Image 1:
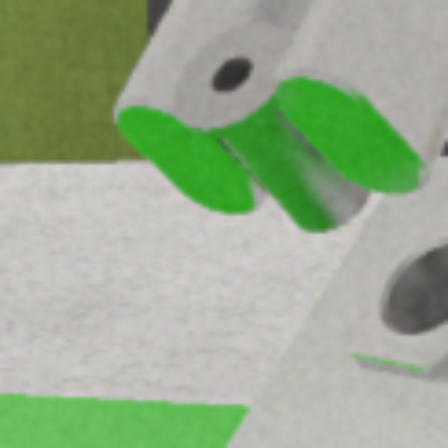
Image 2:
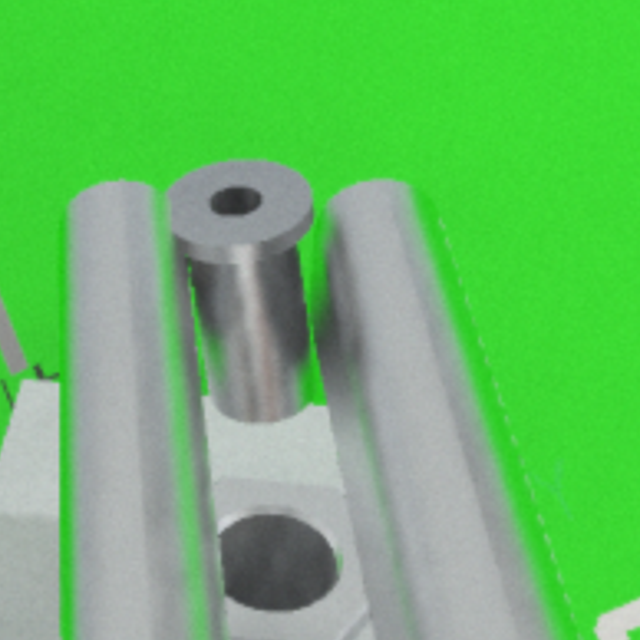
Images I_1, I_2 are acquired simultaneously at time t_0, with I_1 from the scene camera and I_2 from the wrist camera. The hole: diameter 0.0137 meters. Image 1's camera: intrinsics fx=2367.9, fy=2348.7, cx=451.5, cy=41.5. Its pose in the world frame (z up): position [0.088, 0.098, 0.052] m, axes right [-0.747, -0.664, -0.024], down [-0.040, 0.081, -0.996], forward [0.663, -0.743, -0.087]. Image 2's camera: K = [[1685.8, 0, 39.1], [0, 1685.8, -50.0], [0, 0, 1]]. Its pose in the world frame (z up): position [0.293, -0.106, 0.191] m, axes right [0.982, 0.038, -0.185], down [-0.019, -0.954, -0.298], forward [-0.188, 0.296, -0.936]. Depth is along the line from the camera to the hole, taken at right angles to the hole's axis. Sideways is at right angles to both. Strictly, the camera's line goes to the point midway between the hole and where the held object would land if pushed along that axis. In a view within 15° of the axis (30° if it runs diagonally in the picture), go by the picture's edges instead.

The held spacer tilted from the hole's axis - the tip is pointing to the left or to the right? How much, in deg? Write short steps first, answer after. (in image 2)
Tip at (262, 387)
20 mm back along its center line: (239, 227)
If it were straight, that would be at (261, 230)
The difference has a component of 22.4 px to the left
At about 10.25 px/mm, that's 22.4 / 10.25 = 2.2 mm
Its back end leans asin(2.2 / 20) = 6° that way, so its tip points to the right
=> Right, 6 deg
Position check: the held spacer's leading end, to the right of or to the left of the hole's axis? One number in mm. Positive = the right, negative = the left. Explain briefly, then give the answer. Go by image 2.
Tip at (262, 387), hole at (272, 556)
Gap along the axis ≈ 21.6 mm
Pushed straight in, it lands at (263, 540)
Its miss has a component of 9.1 px to the left
Scale that way ≈ 9.3 px/mm
Offset = 9.1 / 9.3 = 1.0 mm
=> -1.0
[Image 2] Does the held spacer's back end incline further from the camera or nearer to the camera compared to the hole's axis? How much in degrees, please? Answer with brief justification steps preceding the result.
Tip at (262, 387)
20 mm back along its center line: (239, 227)
If it were straight, that would be at (261, 230)
The difference has a component of 2.8 px further from the camera
At about 6.11 px/mm, that's 2.8 / 6.11 = 0.5 mm
Its back end leans asin(0.5 / 20) = 1° that way, so its tip points nearer to the camera
=> Further, 1 deg
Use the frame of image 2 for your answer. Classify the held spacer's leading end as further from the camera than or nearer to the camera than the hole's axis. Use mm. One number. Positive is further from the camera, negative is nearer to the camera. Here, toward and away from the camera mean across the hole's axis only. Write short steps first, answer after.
Image 2: tip at (262, 387), hole at (272, 556)
Image 1: tip at (332, 194), hole at (431, 285)
Let g be the gap along the axis, d the offset away from image 2's camera, and s the offset to the right in image 2
s ≈ -1.0 mm
In image 2 it looks 16.4 mm out along the axis: 0.69 g + 0.73 d = 16.4
In image 1 it looks 15.6 mm out along the axis: 0.78 g - 0.32 d + 0.54 s = 15.6
Solving: g = 21.6 mm, d = 2.1 mm
=> 2.1
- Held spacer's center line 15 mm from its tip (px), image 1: (268, 118)
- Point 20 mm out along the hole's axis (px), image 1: (341, 187)
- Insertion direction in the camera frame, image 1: [0.52, 0.64, 0.57]
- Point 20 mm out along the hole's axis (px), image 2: (272, 414)
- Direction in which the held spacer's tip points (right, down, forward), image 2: [0.17, 0.90, 0.41]
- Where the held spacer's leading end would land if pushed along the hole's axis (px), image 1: (429, 300)
